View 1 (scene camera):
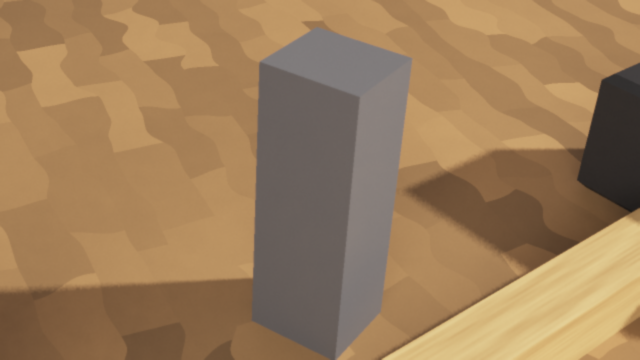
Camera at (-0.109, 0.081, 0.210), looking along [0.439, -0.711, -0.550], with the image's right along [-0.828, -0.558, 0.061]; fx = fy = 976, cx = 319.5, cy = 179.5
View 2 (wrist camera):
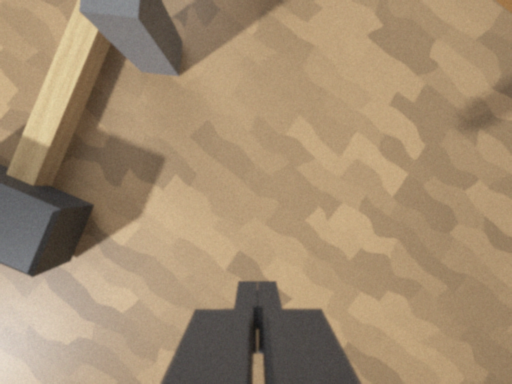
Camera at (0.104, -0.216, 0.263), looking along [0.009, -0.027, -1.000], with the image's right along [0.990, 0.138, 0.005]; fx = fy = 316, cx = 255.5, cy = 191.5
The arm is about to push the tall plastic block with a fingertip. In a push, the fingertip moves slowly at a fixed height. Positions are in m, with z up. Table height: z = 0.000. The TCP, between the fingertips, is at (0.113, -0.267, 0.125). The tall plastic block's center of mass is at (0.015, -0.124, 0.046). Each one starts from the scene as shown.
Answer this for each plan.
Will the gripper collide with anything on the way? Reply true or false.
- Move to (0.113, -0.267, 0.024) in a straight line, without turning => false
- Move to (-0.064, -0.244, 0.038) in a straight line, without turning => true
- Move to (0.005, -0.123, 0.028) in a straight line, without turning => true
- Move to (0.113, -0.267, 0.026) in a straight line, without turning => false
